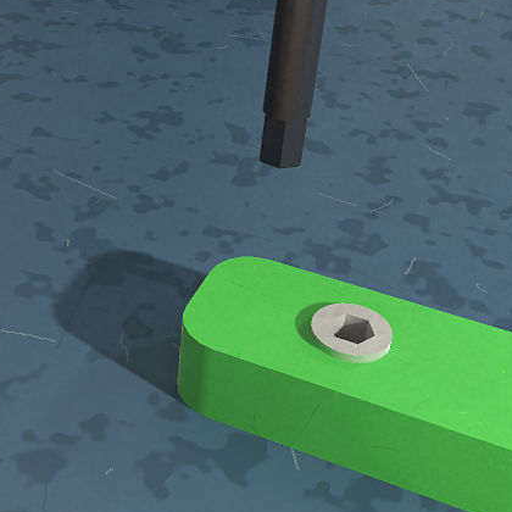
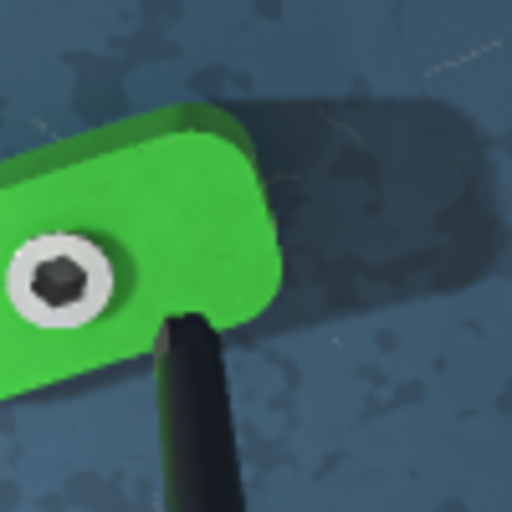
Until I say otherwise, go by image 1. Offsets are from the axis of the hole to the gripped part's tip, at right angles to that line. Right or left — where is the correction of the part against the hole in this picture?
Right
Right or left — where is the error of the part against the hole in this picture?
Left
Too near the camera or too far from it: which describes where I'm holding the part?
Too far from it.
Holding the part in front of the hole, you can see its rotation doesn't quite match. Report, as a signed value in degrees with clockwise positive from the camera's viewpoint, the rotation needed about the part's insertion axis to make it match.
-13.5 degrees
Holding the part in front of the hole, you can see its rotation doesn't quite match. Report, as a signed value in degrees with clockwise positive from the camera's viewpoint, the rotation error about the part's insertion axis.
+13.5 degrees
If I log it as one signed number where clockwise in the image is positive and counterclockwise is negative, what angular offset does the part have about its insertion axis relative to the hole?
13.5°
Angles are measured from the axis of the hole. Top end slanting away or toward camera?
away
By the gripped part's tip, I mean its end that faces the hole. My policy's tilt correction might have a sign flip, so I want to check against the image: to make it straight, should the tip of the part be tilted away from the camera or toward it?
The tip should be tilted away from the camera.
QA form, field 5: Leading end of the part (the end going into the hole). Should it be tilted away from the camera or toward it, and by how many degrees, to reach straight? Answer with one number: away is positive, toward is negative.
6.6°
